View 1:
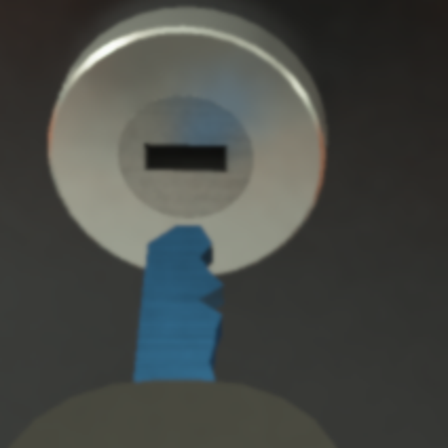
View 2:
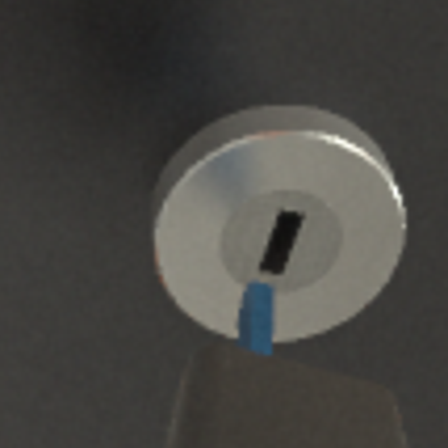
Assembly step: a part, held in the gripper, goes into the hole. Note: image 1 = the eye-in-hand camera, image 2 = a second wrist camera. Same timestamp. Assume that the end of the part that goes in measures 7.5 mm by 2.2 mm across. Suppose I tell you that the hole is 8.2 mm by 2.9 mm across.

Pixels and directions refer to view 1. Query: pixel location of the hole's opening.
(185, 157)
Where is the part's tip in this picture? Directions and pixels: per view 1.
(188, 234)
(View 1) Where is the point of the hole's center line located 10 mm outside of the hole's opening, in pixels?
(175, 202)
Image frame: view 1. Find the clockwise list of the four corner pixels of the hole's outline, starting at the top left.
(144, 143), (226, 145), (227, 172), (144, 169)
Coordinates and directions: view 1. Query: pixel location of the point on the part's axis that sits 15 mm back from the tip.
(182, 333)
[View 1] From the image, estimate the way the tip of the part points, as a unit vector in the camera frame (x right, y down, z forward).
[0.00, -0.57, 0.82]
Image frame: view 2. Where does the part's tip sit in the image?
(254, 293)
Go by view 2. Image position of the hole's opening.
(281, 242)
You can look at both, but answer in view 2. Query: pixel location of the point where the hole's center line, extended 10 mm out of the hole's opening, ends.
(294, 297)
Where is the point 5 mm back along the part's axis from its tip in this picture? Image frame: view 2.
(253, 323)
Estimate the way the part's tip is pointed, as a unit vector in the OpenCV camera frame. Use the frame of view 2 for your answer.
[0.00, -0.57, 0.82]
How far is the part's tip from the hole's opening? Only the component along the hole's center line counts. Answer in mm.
8.9 mm
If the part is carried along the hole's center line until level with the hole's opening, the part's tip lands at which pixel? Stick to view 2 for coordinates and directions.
(244, 244)
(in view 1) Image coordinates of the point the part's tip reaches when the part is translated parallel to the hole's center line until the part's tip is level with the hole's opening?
(197, 193)
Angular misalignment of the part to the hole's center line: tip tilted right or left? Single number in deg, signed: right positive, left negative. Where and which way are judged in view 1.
-5
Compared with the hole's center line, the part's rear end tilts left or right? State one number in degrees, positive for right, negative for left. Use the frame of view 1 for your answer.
5
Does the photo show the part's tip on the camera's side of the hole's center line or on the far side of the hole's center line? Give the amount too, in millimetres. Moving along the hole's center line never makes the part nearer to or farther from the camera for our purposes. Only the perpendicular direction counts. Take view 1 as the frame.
3.5 mm to the far side
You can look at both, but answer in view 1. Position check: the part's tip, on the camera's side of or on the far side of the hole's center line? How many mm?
3.5 mm to the far side
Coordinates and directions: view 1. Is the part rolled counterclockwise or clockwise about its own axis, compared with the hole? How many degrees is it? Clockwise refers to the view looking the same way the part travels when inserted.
0 deg
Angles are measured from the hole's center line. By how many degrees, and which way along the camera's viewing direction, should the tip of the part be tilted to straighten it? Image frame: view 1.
8° away from the camera
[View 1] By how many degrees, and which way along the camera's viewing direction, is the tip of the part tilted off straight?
8° toward the camera
